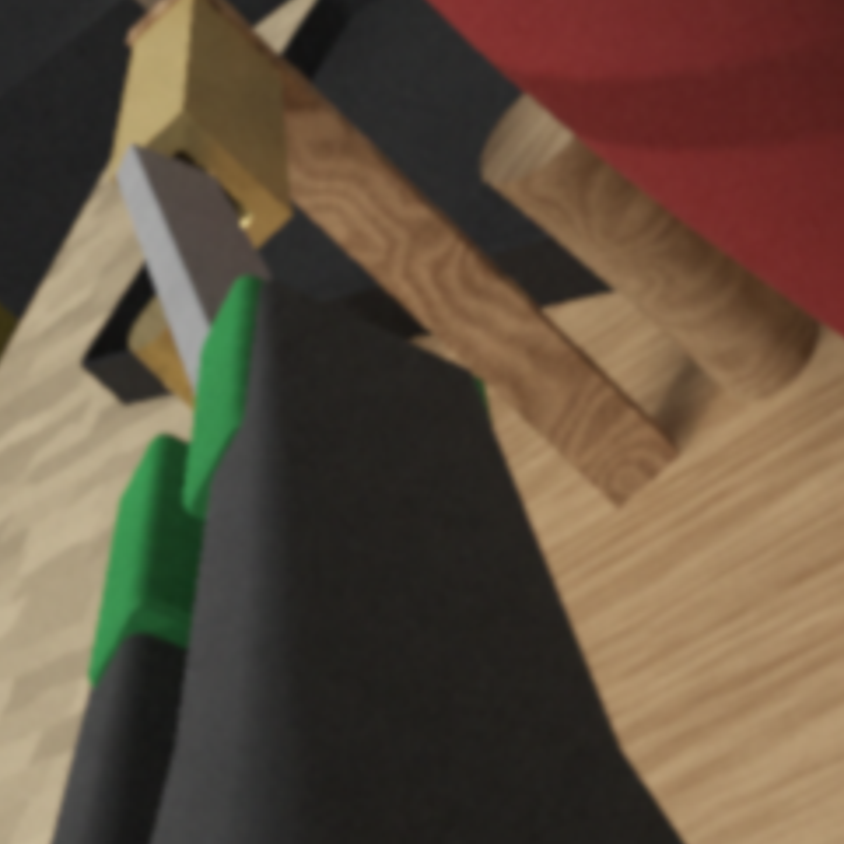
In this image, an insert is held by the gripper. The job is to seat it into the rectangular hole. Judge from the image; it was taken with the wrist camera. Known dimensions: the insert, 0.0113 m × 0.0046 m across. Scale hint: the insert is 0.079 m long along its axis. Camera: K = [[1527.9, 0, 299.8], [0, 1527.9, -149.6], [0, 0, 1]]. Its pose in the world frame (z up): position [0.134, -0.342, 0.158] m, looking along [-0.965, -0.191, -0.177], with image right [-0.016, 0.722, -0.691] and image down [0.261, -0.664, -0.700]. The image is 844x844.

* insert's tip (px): x=165, y=175
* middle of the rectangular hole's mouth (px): x=201, y=196
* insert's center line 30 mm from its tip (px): x=208, y=269
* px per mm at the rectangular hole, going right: 8.2
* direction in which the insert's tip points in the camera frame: [-0.23, -0.11, 0.97]
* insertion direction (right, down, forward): [-0.04, -0.21, 0.98]
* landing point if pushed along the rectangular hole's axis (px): x=166, y=166
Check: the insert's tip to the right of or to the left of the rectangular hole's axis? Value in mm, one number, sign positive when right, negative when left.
-4.5
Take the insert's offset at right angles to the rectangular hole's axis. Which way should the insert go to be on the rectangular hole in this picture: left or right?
right
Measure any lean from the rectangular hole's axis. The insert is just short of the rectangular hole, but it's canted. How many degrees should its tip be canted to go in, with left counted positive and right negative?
-10.3°
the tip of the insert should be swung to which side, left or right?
right
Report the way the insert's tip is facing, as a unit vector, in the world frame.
[-0.96, -0.28, 0.06]
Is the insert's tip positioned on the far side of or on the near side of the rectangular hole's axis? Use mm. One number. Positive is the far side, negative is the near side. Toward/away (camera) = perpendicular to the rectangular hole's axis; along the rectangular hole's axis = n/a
-3.6
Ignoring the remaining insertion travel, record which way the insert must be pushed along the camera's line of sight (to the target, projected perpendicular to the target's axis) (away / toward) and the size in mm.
Away, 3.6 mm
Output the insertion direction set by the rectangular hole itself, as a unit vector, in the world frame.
[-1.00, -0.08, 0.00]
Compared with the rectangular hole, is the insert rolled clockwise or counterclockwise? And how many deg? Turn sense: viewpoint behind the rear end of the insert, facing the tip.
counterclockwise, 19.8°
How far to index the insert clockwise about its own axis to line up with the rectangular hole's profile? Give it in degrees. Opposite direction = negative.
19.8
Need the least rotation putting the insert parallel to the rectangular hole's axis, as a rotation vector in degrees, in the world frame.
[0, -4, -12]
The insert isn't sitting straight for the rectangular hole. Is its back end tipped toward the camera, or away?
Toward
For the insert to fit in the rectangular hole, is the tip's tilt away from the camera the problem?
Yes
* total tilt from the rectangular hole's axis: 12.2°
